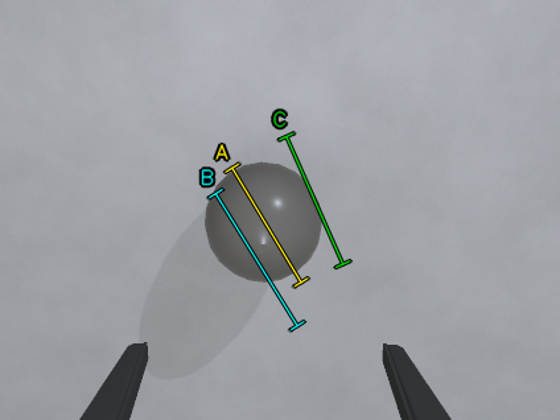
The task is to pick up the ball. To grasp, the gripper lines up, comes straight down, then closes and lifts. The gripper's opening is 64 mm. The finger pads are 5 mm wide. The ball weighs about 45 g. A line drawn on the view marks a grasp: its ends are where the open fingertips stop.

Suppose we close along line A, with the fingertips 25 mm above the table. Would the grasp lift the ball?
Yes
